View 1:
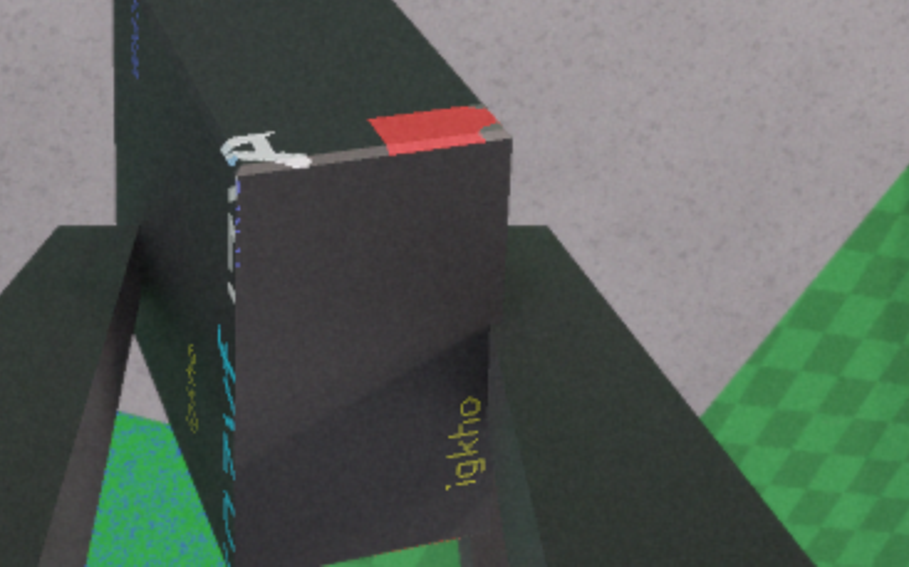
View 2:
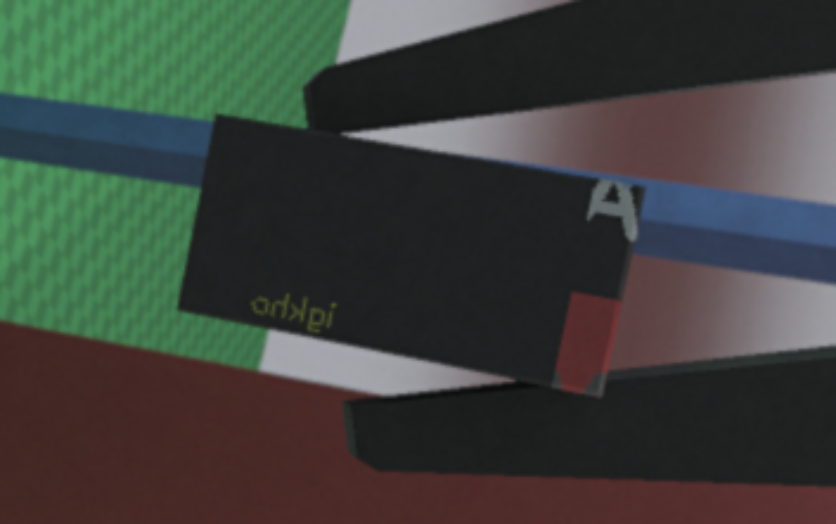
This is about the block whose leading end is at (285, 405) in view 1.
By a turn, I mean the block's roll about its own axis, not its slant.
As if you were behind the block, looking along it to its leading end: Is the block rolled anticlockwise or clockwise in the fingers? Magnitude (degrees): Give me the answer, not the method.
anticlockwise, 17.9 degrees

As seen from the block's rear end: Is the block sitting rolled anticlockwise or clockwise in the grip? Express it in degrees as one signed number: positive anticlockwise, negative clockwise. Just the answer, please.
17.9

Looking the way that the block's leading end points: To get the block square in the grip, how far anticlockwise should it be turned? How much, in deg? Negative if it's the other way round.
-17.9

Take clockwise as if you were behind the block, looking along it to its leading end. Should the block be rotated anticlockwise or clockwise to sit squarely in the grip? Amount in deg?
clockwise, 17.9 degrees

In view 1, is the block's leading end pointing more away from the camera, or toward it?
away
